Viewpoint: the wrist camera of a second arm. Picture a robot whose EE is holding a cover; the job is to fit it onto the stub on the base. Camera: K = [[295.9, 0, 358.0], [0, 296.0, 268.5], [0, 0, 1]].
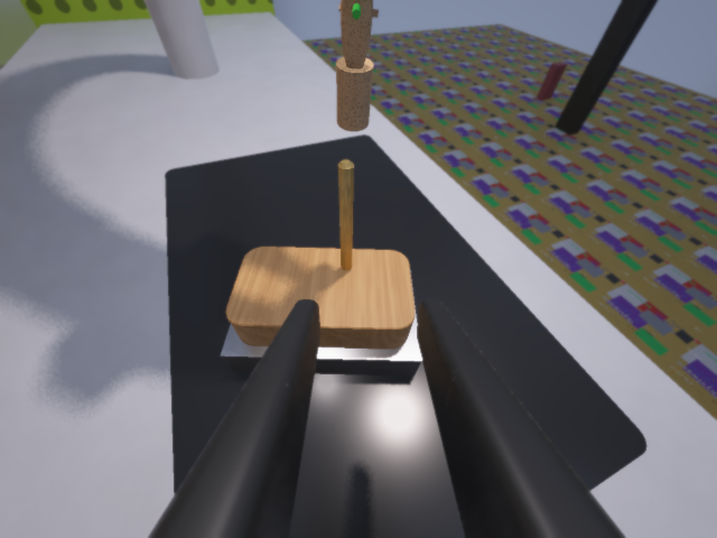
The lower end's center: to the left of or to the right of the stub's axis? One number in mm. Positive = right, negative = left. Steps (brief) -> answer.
Lower end at (352, 122), stub at (345, 161)
Gap along the axis ≈ 10.0 mm
Pushed straight on, it lands at (352, 147)
Its miss has a component of 6.6 px right
Scale that way ≈ 2.47 px/mm
Offset = 6.6 / 2.47 = 2.7 mm
Answer: 2.7

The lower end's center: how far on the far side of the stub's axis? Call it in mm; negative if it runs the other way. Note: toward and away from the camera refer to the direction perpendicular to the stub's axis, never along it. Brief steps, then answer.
Lower end at (352, 122), stub at (345, 161)
Gap along the axis ≈ 10.0 mm
Pushed straight on, it lands at (352, 147)
Its miss has a component of 14.7 px to the far side
Scale that way ≈ 1.29 px/mm
Offset = 14.7 / 1.29 = 11.4 mm
Answer: 11.4

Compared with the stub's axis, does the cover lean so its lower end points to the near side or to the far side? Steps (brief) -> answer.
Lower end at (352, 122)
30 mm back along its center line: (356, 29)
If it were straight, that would be at (354, 25)
The difference has a component of 2.9 px to the near side
At about 0.8 px/mm, that's 2.9 / 0.8 = 3.6 mm
Its top leans asin(3.6 / 30) = 7° that way, so its lower end points to the far side
Answer: far side

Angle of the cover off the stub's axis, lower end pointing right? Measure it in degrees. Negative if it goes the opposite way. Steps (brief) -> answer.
Lower end at (352, 122)
30 mm back along its center line: (356, 29)
If it were straight, that would be at (354, 25)
The difference has a component of 1.9 px right
At about 3.22 px/mm, that's 1.9 / 3.22 = 0.6 mm
Its top leans asin(0.6 / 30) = 1° that way, so its lower end points left
Answer: -1

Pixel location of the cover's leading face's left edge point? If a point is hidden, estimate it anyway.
(336, 122)

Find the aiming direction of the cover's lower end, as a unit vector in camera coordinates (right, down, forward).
[-0.05, 0.54, 0.84]

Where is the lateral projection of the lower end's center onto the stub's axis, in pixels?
(345, 136)

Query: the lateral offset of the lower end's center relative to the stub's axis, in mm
11.7
